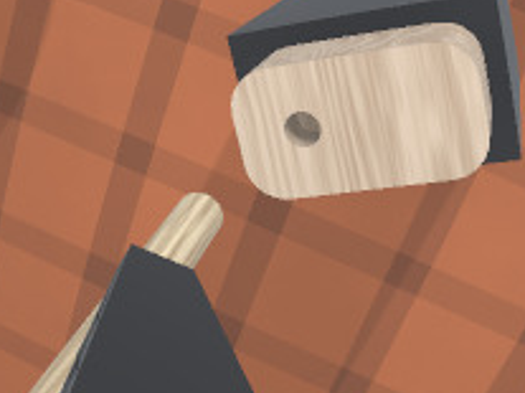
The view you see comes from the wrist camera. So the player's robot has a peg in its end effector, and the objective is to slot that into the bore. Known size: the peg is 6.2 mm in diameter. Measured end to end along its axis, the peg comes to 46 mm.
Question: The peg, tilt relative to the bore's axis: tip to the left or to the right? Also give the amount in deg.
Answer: Left, 1.9 deg
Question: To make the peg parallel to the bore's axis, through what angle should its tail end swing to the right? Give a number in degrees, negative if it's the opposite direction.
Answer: -1.9
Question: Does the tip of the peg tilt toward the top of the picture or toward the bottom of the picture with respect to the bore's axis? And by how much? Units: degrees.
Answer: Up, 0.9 deg
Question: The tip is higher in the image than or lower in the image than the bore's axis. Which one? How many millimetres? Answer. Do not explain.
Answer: Higher, 2.0 mm
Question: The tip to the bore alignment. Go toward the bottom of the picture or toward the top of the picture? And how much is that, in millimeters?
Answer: Down, 2.0 mm
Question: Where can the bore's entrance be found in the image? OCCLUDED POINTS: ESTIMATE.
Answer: [302, 129]
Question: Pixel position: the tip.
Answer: [199, 214]
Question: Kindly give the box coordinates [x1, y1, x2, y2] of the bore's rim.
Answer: [284, 111, 320, 147]
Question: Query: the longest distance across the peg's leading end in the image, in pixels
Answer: 48 px
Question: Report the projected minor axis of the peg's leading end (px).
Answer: 41 px
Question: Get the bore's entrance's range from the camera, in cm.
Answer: 15.7 cm
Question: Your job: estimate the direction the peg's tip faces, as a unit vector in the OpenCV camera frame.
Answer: [0.26, -0.44, 0.86]
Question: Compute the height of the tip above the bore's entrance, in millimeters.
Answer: 44.9 mm
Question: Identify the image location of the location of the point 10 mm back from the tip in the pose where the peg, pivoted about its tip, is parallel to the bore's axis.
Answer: [173, 246]
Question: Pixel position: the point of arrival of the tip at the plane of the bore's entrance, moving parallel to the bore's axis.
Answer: [283, 116]
